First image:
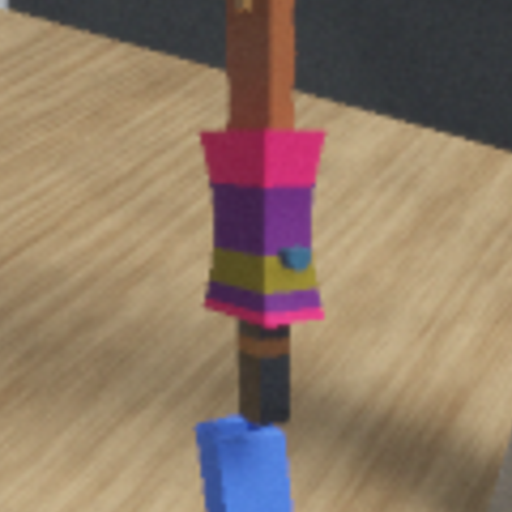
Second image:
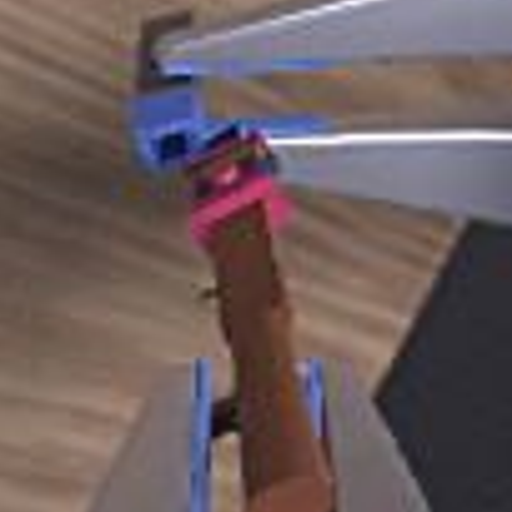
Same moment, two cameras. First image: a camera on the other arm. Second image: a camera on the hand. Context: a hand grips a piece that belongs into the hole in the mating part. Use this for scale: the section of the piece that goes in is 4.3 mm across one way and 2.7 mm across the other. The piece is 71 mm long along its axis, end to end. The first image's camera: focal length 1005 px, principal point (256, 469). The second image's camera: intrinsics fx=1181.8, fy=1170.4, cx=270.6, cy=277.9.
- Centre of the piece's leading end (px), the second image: (225, 139)
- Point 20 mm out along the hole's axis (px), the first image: (210, 201)
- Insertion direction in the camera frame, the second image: [-0.06, -0.55, 0.84]
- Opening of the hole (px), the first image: (237, 425)
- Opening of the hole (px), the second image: (170, 147)
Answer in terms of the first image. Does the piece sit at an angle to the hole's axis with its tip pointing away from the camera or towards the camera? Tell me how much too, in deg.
Away, 2 degrees
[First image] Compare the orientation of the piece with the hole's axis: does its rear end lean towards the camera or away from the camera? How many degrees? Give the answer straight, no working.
Towards, 2 degrees
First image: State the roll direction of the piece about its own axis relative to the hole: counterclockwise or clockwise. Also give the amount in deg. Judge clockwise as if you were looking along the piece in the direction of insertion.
Can't tell exactly from this view: somewhere between 1 degree counterclockwise and 35 degrees counterclockwise. A closer look or another angle would help.
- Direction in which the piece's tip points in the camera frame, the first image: [0.01, 0.94, 0.33]
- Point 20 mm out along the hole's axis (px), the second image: (168, 229)
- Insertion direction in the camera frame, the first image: [0.11, 0.95, 0.31]
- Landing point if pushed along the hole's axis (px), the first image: (265, 443)
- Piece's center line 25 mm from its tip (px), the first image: (259, 105)
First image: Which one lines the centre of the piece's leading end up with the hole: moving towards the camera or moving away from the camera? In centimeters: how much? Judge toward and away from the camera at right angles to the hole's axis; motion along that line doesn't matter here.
Away, 0.7 cm
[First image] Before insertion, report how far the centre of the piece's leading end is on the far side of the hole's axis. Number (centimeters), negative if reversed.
-0.7
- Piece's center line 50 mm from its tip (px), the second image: (262, 350)
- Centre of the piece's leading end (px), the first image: (263, 420)
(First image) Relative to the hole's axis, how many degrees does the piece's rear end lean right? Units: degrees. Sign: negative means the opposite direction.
6
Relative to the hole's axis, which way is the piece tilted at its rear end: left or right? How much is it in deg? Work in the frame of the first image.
Right, 6 degrees
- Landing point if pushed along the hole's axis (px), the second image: (225, 132)
